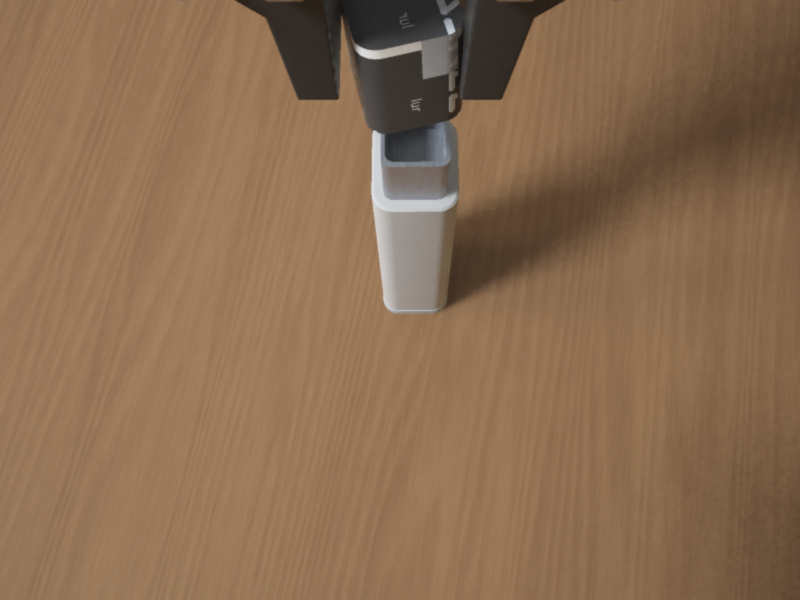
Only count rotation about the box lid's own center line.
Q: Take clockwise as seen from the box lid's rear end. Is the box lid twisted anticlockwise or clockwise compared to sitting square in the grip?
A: Anticlockwise

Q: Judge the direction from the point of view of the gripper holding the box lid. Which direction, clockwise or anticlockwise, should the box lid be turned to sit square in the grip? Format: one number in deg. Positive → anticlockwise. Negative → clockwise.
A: -13.0
